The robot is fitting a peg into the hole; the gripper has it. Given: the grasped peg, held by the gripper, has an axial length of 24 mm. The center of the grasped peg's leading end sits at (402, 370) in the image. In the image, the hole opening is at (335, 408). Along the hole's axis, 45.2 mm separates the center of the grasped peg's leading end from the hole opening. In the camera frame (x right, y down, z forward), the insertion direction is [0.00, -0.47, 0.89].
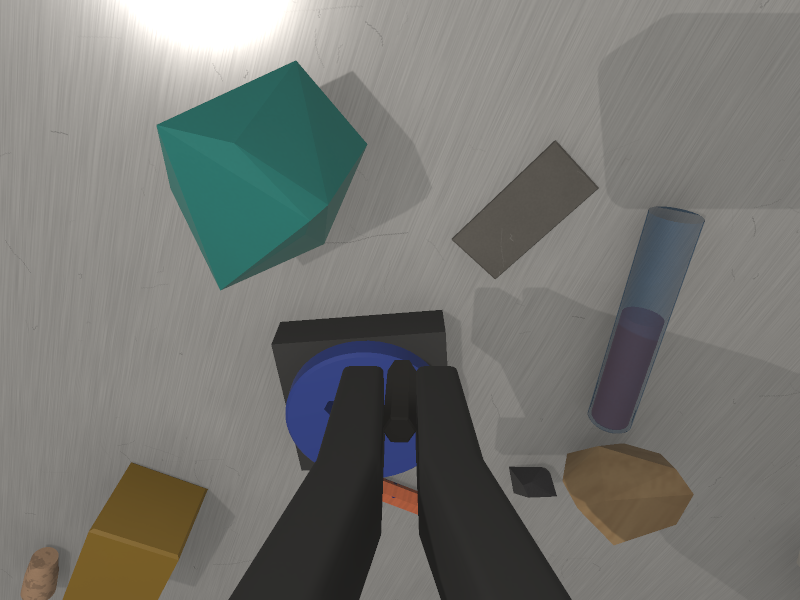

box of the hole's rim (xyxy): [324, 400, 345, 416]
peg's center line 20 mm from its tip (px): (399, 418)
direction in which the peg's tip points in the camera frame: [0.03, -0.38, 0.93]
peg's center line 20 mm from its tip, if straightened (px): (402, 425)
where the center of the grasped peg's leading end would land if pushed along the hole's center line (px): (401, 287)
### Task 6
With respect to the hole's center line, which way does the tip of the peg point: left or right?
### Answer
right
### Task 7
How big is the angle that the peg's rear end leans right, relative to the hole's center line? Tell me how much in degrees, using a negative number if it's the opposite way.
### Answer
-2
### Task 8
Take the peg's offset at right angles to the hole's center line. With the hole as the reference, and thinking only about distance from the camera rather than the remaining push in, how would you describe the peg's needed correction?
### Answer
Further from the camera
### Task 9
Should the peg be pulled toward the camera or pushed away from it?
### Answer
pushed
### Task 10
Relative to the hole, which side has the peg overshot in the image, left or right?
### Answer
Right
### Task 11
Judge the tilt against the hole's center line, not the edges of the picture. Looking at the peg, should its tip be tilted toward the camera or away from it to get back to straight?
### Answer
toward
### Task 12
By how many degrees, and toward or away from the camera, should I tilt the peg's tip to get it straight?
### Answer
5 degrees, toward the camera.
